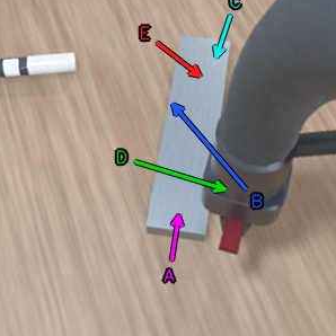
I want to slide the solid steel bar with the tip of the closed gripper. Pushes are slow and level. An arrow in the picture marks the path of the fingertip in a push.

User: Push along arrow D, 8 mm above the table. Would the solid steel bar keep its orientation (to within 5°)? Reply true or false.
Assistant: false
